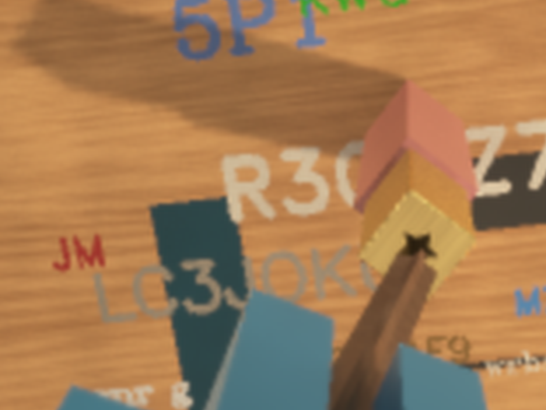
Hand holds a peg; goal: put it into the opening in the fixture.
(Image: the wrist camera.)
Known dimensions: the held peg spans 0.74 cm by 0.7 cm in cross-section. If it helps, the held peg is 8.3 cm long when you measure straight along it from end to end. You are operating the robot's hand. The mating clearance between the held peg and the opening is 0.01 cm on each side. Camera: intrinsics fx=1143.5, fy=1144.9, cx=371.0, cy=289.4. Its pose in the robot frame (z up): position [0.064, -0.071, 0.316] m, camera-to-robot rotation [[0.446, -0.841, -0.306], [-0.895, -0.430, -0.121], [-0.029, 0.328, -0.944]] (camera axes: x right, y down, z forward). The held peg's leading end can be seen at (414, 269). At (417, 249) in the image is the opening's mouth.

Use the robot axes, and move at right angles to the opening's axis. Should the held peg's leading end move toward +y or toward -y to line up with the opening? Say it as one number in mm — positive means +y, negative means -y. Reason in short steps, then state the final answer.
Move to the right ≈ 0.5 mm, along [0.48, -0.88, 0.00]
Move away from the viewer ≈ 3.5 mm, along [-0.88, -0.48, 0.00]
y: 0.5 × -0.88 + 3.5 × -0.48 = -2.1 mm
=> -2.1

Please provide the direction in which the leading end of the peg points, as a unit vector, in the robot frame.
[0.02, -0.14, -0.99]

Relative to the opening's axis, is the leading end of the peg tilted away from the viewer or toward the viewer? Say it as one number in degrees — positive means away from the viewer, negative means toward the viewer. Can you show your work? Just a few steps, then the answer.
Leading end at (414, 269)
50 mm back along its center line: (361, 376)
If it were straight, that would be at (417, 396)
The difference has a component of 18.8 px toward the viewer
At about 7.5 px/mm, that's 18.8 / 7.5 = 2.5 mm
Its back end leans asin(2.5 / 50) = 3° that way, so its leading end points away from the viewer
=> 3

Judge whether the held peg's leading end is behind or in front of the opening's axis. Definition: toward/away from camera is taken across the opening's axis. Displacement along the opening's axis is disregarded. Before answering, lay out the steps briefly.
Leading end at (414, 269), opening at (417, 249)
Gap along the axis ≈ 22.4 mm
Pushed straight in, it lands at (413, 230)
Its miss has a component of 18.6 px toward the viewer
Scale that way ≈ 5.25 px/mm
Offset = 18.6 / 5.25 = 3.5 mm
=> In front

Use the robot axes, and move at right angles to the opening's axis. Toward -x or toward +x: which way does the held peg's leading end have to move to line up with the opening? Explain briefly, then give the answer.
Move to the right ≈ 0.5 mm, along [0.48, -0.88, 0.00]
Move away from the viewer ≈ 3.5 mm, along [-0.88, -0.48, 0.00]
x: 0.5 × 0.48 + 3.5 × -0.88 = -2.8 mm
=> -x

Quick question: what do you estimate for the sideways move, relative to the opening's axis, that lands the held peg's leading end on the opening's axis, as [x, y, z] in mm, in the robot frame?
[-2.9, -2.2, 0.0]

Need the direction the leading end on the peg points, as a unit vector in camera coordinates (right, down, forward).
[0.16, -0.28, 0.95]

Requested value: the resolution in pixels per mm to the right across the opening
5.5
